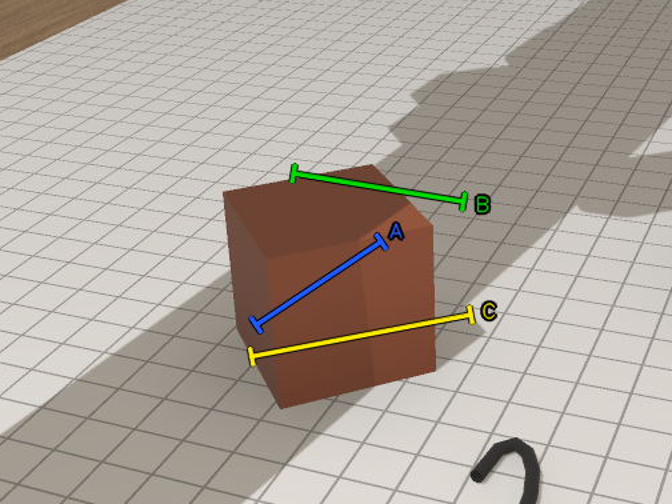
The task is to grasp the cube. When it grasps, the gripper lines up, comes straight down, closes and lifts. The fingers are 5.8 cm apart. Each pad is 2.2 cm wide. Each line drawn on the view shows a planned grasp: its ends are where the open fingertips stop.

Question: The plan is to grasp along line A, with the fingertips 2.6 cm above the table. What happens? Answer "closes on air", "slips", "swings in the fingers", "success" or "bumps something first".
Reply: bumps something first
